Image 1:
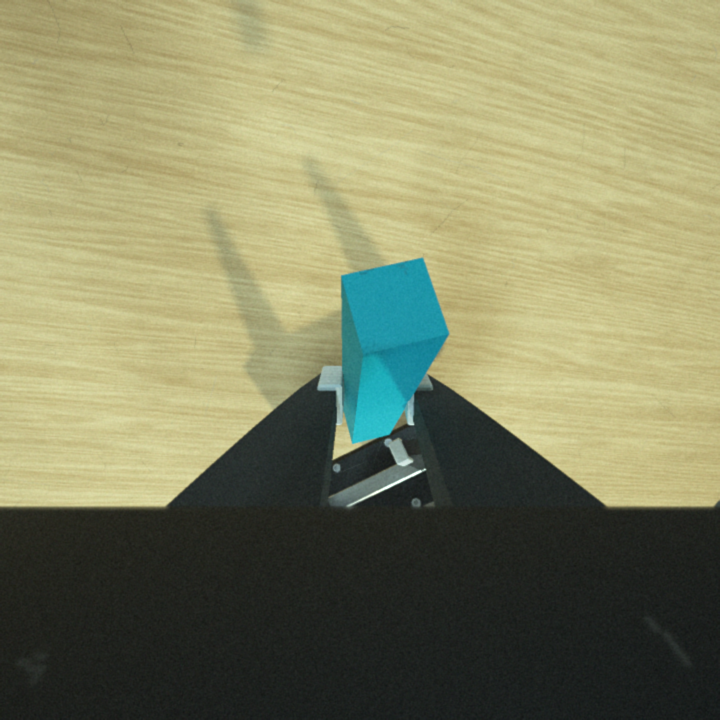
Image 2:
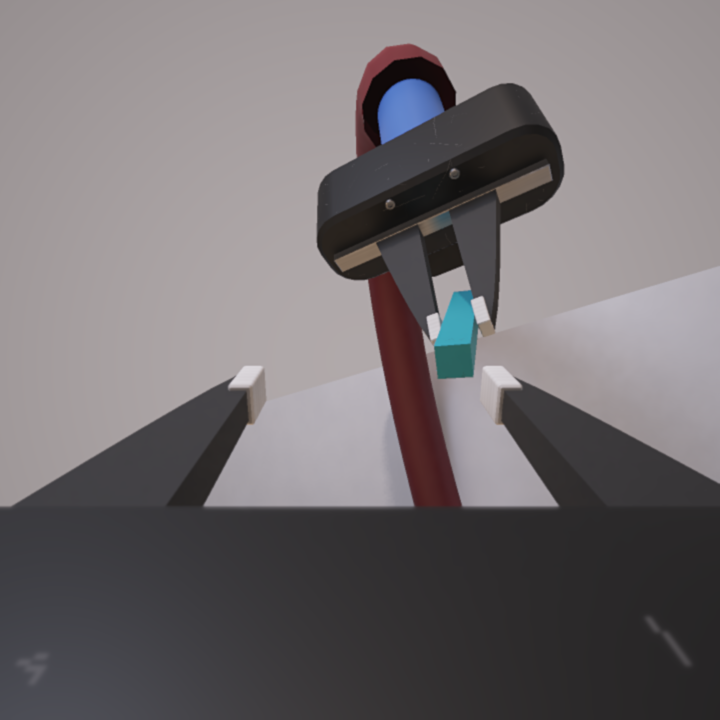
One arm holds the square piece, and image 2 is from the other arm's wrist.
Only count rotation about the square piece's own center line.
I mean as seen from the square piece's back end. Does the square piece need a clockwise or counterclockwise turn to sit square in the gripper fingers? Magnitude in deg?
15° clockwise
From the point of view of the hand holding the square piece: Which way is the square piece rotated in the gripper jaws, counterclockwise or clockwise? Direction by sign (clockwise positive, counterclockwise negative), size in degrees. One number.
-15
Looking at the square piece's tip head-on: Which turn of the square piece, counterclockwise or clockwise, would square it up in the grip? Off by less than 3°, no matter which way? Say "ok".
counterclockwise
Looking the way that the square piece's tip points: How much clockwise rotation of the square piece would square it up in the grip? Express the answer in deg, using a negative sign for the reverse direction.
+15
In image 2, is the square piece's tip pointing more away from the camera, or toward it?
toward
